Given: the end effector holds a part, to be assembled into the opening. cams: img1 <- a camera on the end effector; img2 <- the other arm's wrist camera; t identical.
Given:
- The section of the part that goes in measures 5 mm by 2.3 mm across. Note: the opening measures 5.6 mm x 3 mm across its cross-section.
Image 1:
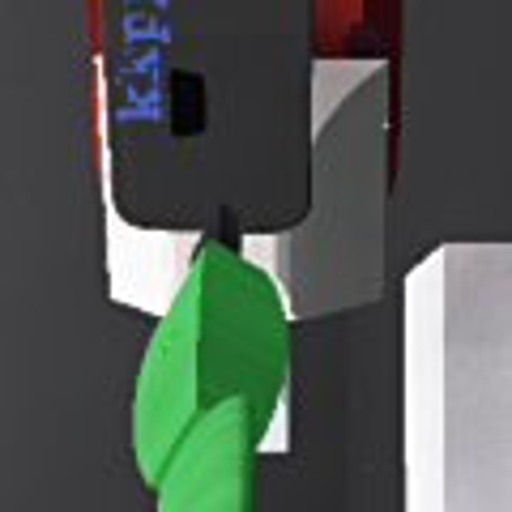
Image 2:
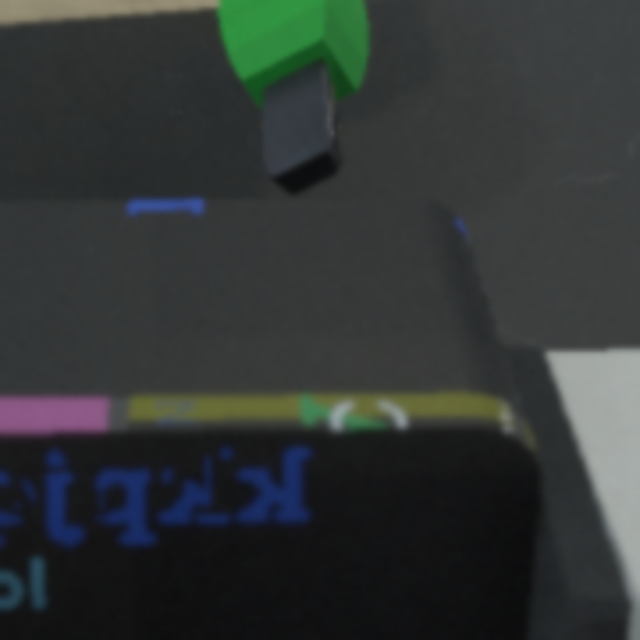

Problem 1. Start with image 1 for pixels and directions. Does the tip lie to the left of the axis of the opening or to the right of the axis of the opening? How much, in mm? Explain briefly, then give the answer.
Tip at (218, 231), opening at (188, 104)
Gap along the axis ≈ 17.4 mm
Pushed straight in, it lands at (227, 160)
Its miss has a component of 46.6 px to the right
Scale that way ≈ 12.06 px/mm
Offset = 46.6 / 12.06 = 3.9 mm
Final answer: Right, 3.9 mm
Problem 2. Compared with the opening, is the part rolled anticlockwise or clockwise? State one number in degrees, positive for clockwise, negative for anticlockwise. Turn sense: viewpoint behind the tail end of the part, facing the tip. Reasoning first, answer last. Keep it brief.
Across its tip, its midline runs from (208, 225) to (229, 237)
Matched to the opening, that would run from (206, 231) to (230, 231)
So it's rolled about 31° clockwise
Final answer: 31
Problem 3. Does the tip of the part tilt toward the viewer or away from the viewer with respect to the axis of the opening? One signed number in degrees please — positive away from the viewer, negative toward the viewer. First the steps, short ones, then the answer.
Tip at (218, 231)
30 mm back along its center line: (208, 410)
If it were straight, that would be at (200, 392)
The difference has a component of 16.8 px away from the viewer
At about 14.46 px/mm, that's 16.8 / 14.46 = 1.2 mm
Its tail end leans asin(1.2 / 30) = 2° that way, so its tip points toward the viewer
Final answer: -2
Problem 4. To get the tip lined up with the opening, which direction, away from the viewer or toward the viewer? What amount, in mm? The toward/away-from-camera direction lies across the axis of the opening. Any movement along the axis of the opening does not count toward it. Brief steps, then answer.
Image 1: tip at (218, 231), opening at (188, 104)
Image 2: tip at (307, 174), opening at (249, 314)
Let g be the gap along the axis, d the offset away from image 1's camera, and s the offset to the right in image 1
s ≈ 3.9 mm
In image 1 it looks 8.5 mm out along the axis: 0.28 g + 0.96 d - 0.04 s = 8.5
In image 2 it looks 7.8 mm out along the axis: 0.61 g + 0.07 d - 0.79 s = 7.8
Solving: g = 17.4 mm, d = 3.9 mm
Final answer: Toward, 3.9 mm
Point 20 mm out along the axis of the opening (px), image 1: (174, 182)
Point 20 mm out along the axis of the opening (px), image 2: (231, 108)
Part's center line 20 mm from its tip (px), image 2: (293, 26)
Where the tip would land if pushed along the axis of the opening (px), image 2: (338, 365)
